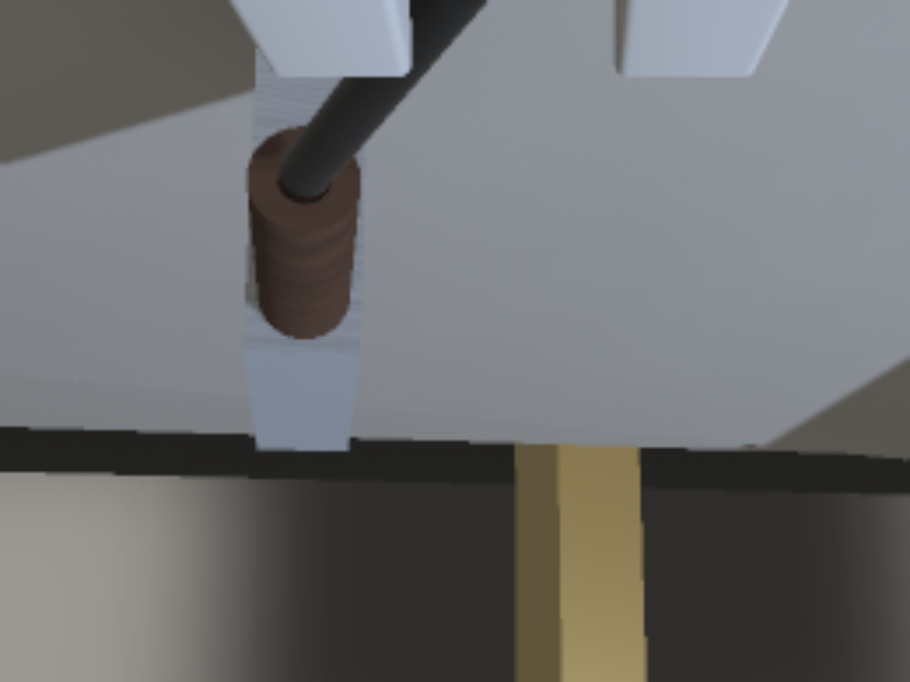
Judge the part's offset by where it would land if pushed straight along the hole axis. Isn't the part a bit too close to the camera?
Yes
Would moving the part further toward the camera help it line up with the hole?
No
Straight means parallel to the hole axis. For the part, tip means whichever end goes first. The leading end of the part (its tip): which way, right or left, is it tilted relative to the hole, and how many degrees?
Left, 17°
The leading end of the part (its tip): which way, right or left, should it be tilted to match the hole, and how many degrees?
Right, 17°
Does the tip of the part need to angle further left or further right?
Further right
